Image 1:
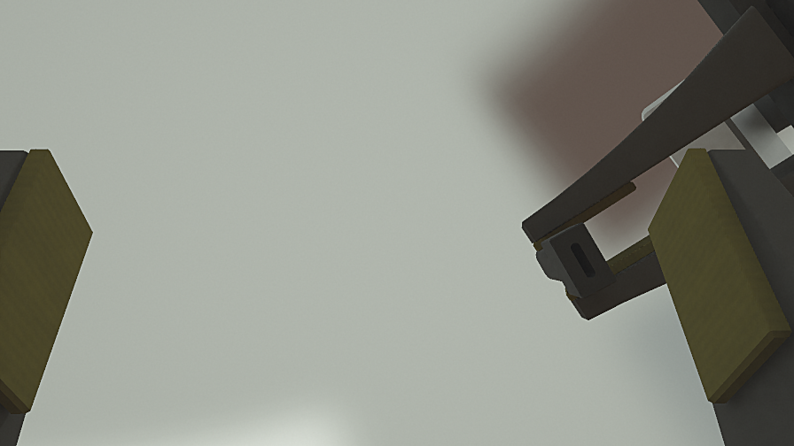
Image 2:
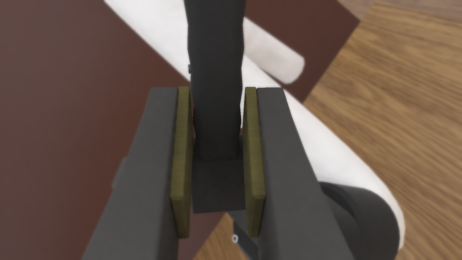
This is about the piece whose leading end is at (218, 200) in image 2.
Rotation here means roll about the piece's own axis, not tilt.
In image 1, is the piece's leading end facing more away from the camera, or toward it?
toward

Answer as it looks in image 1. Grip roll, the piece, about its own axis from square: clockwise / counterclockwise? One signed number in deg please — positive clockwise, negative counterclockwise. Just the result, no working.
+4

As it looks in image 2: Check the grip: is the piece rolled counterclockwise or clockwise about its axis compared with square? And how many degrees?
counterclockwise, 4°

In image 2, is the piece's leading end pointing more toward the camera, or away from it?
away
